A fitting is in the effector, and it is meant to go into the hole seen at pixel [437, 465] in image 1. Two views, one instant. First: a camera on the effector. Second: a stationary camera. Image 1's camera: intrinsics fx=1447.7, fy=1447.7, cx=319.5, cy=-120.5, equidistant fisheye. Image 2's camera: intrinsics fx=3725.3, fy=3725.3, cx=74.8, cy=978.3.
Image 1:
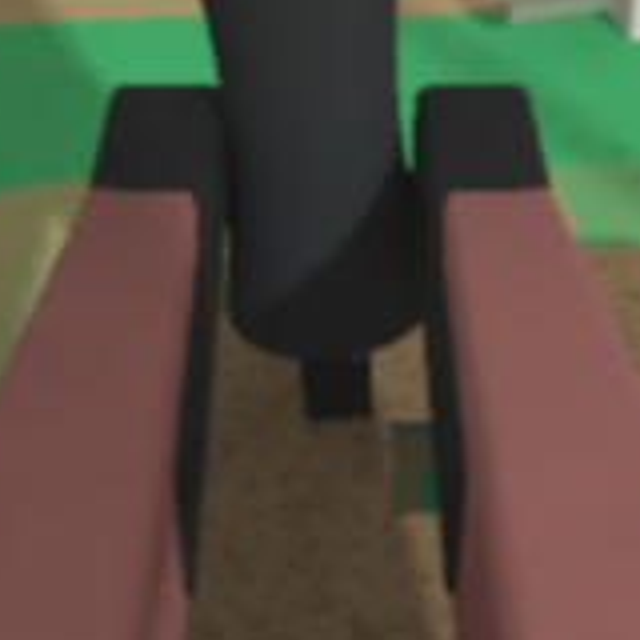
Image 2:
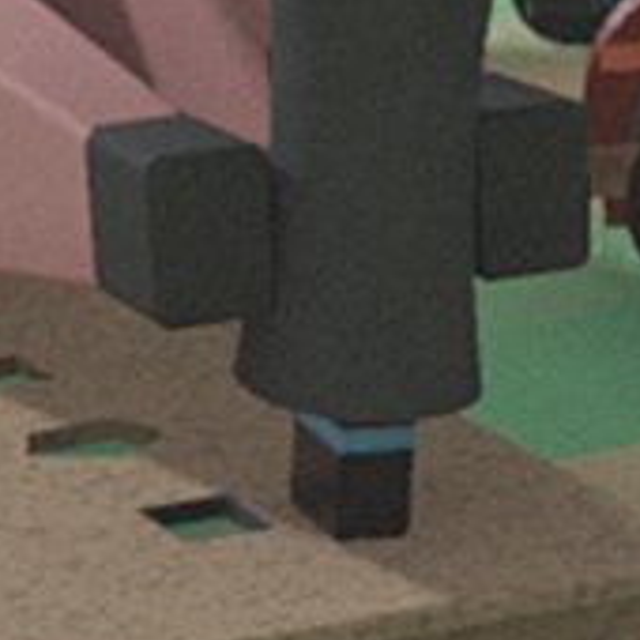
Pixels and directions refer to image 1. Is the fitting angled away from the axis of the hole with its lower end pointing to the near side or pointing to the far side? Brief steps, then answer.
If it were straight, the fitting would be seen about 47° from end-on
It's seen about 52° from end-on
Its back end leans 52 - 47 = 5° to the far side, so its lower end points to the near side
Answer: Near side
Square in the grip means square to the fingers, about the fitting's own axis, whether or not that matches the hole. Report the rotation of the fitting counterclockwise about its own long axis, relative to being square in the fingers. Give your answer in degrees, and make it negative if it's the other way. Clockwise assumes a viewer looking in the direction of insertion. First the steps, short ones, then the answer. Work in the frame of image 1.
Across its lower end, its midline runs from (308, 389) to (371, 385)
Square in the fingers, that would run from (308, 389) to (371, 385)
So it's rolled about 0°
Answer: 0
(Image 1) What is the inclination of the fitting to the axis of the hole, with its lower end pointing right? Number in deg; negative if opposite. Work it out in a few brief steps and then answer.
Lower end at (339, 387)
30 mm back along its center line: (305, 51)
If it were straight, that would be at (343, 66)
The difference has a component of 39.2 px left
At about 14.44 px/mm, that's 39.2 / 14.44 = 2.7 mm
Its back end leans asin(2.7 / 30) = 5° that way, so its lower end points right
Answer: +5
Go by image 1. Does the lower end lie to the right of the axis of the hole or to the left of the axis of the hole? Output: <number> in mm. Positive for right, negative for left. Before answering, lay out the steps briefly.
Lower end at (339, 387), hole at (437, 465)
Gap along the axis ≈ 0.7 mm
Pushed straight in, it lands at (339, 394)
Its miss has a component of 100.6 px left
Scale that way ≈ 12.89 px/mm
Offset = 100.6 / 12.89 = 7.8 mm
Answer: -7.8
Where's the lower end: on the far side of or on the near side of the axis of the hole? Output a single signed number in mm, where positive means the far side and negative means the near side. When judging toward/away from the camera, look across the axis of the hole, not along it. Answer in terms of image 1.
+7.6
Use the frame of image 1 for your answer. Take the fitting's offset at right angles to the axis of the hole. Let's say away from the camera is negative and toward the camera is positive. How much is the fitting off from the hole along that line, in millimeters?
-7.6 mm
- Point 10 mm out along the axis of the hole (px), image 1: (444, 369)
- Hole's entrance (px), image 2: (206, 518)
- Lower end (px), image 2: (348, 520)
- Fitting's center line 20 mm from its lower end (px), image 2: (366, 226)
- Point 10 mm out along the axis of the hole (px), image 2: (196, 375)
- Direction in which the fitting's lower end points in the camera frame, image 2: [-0.03, 0.90, 0.44]
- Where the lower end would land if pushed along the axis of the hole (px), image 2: (348, 530)
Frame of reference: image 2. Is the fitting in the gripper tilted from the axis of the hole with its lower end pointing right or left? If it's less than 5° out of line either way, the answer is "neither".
Left
